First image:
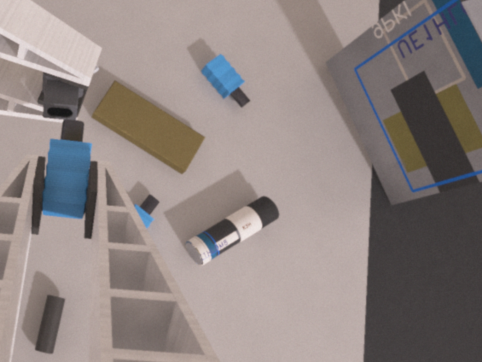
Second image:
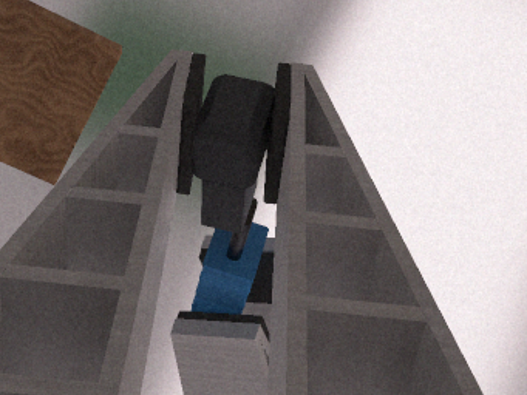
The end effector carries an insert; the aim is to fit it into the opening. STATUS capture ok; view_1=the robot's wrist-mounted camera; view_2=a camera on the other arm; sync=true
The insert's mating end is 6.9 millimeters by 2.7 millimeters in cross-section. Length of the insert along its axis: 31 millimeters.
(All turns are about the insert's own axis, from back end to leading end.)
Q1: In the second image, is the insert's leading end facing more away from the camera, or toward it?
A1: Toward
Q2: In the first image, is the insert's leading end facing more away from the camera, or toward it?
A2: Away
